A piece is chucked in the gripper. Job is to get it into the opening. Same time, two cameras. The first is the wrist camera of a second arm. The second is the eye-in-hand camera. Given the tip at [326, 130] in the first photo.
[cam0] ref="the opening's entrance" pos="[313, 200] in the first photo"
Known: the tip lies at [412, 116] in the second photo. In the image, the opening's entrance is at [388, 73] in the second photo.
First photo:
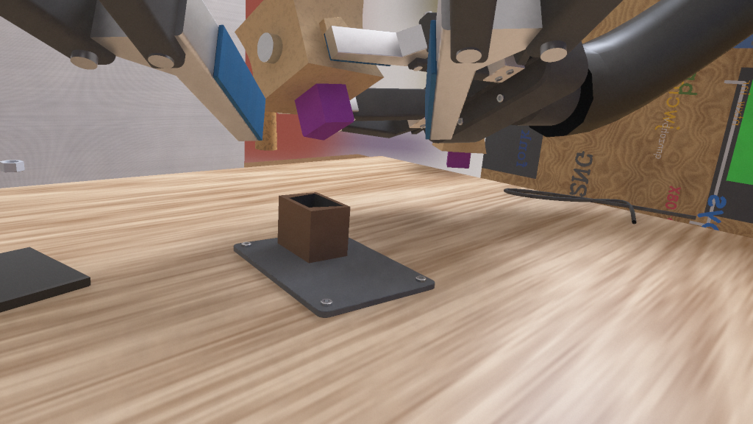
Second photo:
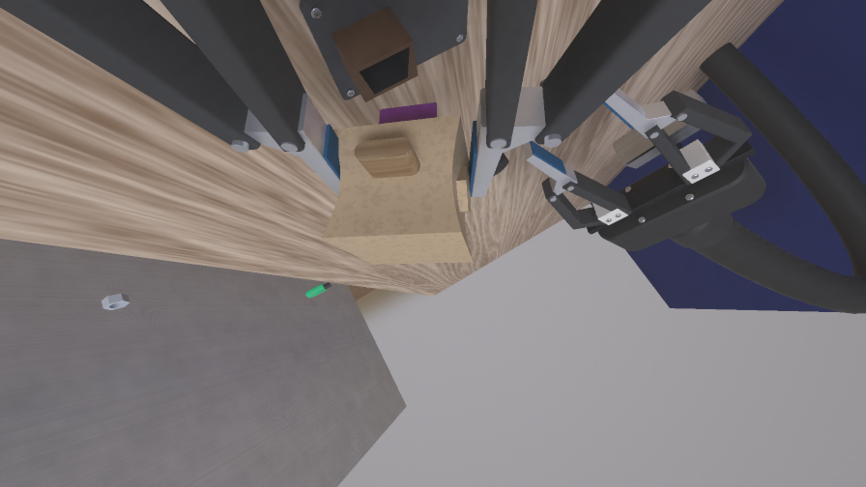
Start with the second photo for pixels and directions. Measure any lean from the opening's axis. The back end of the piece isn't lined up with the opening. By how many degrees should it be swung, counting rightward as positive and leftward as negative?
+29°

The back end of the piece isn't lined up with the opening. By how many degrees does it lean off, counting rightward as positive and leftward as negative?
-29°

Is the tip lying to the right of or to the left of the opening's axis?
Left

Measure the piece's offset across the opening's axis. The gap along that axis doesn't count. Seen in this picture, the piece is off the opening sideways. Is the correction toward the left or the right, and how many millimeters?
Toward the right, 1.2 mm

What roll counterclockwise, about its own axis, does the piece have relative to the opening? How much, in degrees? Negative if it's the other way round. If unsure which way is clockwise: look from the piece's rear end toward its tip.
8

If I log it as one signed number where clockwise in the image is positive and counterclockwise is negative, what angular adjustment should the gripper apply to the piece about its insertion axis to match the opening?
8°

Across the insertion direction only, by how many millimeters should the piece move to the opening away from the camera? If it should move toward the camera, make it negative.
+7.8 mm
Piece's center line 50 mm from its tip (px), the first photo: [303, 35]
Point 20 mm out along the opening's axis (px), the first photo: [315, 159]
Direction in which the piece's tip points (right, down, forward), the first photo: [0.24, 0.96, -0.15]
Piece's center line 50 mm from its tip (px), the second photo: [408, 225]
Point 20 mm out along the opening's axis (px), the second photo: [407, 103]
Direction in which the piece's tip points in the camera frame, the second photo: [0.02, -0.97, 0.26]
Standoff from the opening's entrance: 33.1 mm
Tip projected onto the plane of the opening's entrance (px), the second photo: [379, 64]
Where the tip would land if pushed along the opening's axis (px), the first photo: [323, 198]

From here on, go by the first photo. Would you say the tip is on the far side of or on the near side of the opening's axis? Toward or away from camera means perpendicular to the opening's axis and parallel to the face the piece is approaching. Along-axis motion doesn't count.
Far side

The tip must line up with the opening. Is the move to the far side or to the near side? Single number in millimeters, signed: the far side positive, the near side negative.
-6.5

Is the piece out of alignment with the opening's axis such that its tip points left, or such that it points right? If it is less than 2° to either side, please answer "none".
Right

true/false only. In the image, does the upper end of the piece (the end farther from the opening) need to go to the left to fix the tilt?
false
